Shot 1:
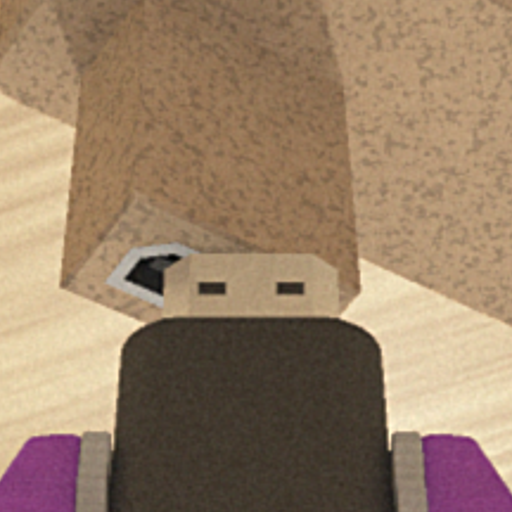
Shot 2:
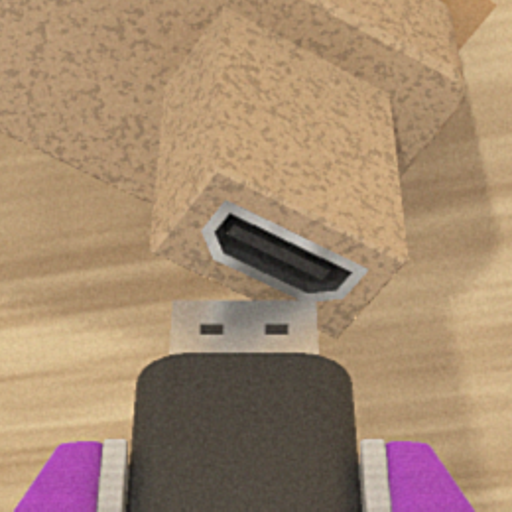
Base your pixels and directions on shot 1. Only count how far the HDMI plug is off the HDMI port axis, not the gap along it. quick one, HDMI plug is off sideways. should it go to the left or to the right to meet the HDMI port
to the left
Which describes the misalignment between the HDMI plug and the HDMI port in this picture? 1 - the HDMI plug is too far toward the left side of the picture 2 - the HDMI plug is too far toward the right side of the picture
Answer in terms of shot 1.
2
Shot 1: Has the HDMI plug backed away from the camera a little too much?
No
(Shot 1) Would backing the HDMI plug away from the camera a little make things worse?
No
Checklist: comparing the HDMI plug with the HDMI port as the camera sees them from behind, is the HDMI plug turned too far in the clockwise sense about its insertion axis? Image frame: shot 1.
No
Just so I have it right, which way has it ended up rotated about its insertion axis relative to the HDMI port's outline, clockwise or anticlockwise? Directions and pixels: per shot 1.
Anticlockwise
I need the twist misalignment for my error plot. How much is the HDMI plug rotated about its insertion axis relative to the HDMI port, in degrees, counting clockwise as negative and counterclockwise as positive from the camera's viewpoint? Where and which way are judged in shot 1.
32°
